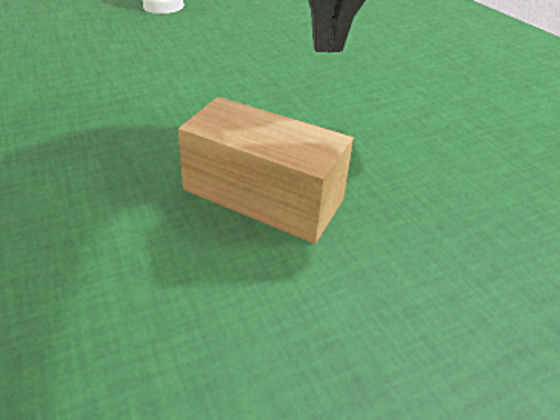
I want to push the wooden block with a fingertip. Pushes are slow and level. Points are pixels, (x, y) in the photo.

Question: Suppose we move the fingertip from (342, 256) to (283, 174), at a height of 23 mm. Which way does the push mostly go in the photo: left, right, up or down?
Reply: up

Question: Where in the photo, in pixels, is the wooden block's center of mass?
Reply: (263, 165)

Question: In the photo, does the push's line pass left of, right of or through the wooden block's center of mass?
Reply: Right of it

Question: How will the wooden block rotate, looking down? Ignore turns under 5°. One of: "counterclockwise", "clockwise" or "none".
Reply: counterclockwise
